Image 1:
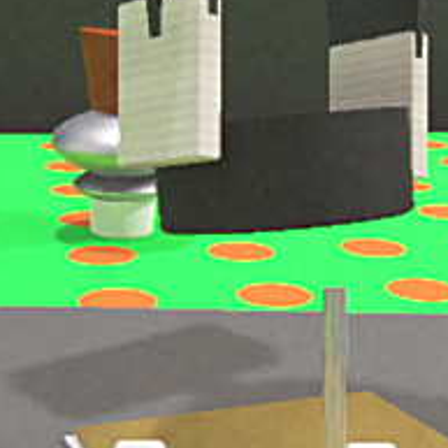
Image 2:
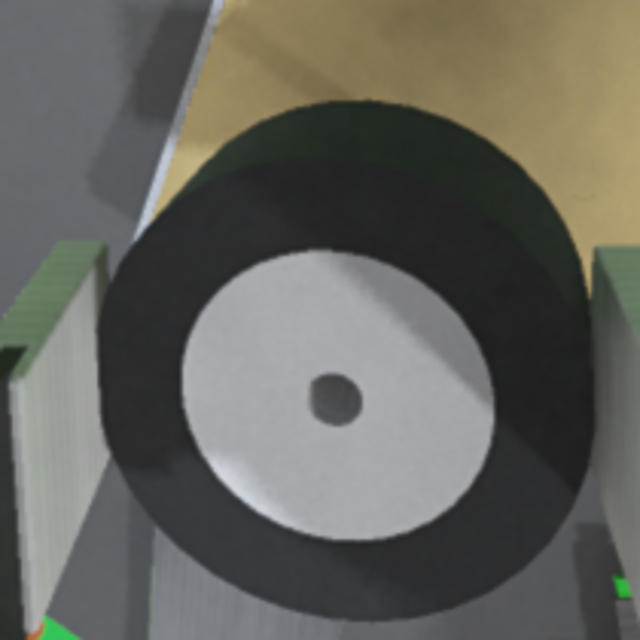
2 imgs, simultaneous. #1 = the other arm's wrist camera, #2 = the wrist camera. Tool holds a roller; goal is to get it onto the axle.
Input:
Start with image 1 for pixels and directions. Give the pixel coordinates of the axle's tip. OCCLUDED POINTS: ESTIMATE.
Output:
(335, 289)
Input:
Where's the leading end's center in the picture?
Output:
(287, 220)
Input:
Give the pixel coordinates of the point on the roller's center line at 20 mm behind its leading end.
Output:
(279, 126)
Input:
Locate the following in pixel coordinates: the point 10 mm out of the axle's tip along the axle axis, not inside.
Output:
(335, 242)
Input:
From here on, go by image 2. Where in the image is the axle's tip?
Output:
(420, 313)
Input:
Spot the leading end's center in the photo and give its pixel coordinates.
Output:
(367, 308)
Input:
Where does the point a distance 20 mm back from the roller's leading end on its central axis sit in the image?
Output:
(337, 391)
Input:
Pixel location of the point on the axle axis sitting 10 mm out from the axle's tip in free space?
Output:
(412, 356)
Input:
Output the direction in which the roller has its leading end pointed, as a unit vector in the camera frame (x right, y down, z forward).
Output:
[0.18, -0.22, 0.96]
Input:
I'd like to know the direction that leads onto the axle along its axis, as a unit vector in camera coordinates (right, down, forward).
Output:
[0.17, -0.33, 0.93]
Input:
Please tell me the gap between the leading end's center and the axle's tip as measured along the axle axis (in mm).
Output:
14 mm
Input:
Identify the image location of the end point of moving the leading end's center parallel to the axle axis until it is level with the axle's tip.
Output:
(382, 250)
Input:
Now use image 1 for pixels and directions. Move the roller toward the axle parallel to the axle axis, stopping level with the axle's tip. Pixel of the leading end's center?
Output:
(286, 286)
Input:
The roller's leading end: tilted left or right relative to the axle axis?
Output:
Right
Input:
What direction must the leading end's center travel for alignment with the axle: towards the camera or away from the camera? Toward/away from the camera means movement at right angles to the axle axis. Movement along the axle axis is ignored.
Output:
Towards
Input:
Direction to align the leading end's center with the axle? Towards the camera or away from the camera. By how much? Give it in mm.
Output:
Towards, 3 mm
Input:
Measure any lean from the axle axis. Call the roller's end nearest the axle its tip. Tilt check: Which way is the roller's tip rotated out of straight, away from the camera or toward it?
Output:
The tip is rotated 4° toward the camera.
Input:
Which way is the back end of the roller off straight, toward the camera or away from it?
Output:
Away from the camera, by 4°.
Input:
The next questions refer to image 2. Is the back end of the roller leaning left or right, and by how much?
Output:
Left, 2°
